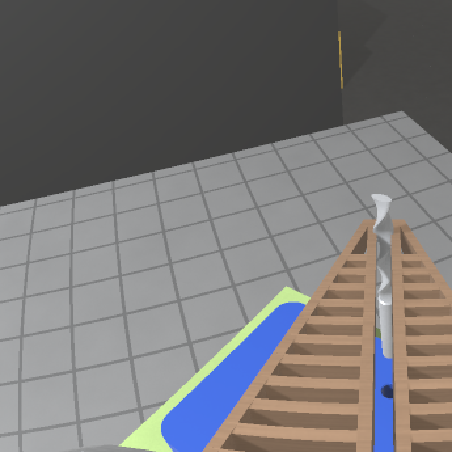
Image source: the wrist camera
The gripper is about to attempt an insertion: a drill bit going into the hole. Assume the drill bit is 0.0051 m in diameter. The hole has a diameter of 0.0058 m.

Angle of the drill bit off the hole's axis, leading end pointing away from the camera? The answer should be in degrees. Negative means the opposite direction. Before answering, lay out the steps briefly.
If it were straight, the drill bit would be seen about 36° from end-on
It's seen about 30° from end-on
Its top leans 36 - 30 = 6° closer to the camera, so its leading end points farther from the camera
Final answer: 6

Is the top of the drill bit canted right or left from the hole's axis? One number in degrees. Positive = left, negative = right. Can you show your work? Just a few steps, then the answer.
Leading end at [390, 352]
50 mm back along its center line: [384, 254]
If it were straight, that would be at [389, 240]
The difference has a component of 4.8 px left
At about 3.91 px/mm, that's 4.8 / 3.91 = 1.2 mm
Its top leans asin(1.2 / 50) = 1° that way, so its leading end points right
Final answer: 1

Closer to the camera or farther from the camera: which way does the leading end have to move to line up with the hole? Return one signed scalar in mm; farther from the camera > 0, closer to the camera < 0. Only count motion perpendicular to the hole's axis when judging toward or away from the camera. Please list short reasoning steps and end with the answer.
Leading end at [390, 352], hole at [391, 390]
Gap along the axis ≈ 11.7 mm
Pushed straight in, it lands at [390, 372]
Its miss has a component of 18.2 px farther from the camera
Scale that way ≈ 2.42 px/mm
Offset = 18.2 / 2.42 = 7.5 mm
Final answer: -7.5

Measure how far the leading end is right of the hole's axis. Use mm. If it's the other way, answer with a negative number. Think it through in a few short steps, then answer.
Leading end at [390, 352], hole at [391, 390]
Gap along the axis ≈ 11.7 mm
Pushed straight in, it lands at [390, 372]
Its miss has a component of 0.2 px left
Scale that way ≈ 3.03 px/mm
Offset = 0.2 / 3.03 = 0.1 mm
Final answer: -0.1
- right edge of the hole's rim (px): [399, 390]
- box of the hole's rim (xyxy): [382, 383, 399, 397]
